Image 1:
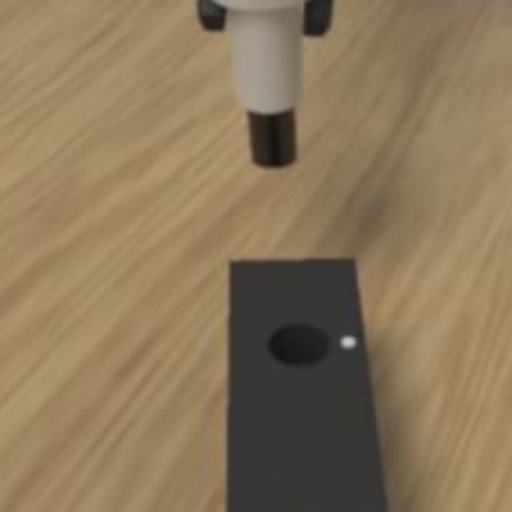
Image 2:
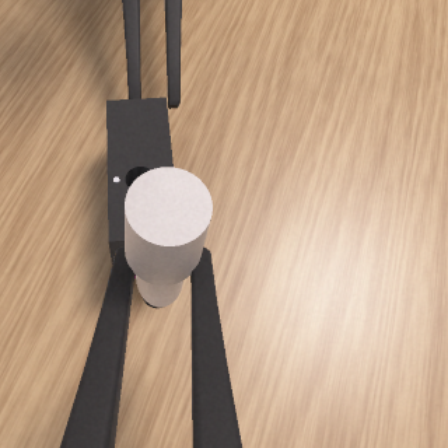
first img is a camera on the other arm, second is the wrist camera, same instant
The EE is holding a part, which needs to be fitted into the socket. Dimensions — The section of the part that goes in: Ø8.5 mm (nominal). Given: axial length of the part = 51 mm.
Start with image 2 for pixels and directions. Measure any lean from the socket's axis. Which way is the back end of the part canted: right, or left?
It's canted right.
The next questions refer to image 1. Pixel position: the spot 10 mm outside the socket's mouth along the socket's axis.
x=299, y=294
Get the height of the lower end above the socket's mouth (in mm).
7.2
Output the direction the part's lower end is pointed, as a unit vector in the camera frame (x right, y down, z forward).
[0.04, 0.77, 0.63]
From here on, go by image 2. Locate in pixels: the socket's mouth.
x=140, y=178
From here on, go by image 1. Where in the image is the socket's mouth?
x=299, y=344
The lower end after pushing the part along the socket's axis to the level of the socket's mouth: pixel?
x=274, y=191
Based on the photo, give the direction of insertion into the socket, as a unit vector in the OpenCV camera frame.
[-0.01, 0.73, 0.69]
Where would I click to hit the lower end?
x=274, y=158
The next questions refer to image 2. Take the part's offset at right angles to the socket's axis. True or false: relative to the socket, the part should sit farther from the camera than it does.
True
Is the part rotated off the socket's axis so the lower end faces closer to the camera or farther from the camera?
Farther
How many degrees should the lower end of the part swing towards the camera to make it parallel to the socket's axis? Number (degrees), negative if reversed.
4
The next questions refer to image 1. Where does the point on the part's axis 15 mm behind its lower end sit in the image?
x=269, y=79
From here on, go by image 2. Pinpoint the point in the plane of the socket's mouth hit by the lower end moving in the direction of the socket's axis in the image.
x=157, y=303
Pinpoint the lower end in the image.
x=157, y=293
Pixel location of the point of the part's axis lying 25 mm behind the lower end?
x=162, y=257
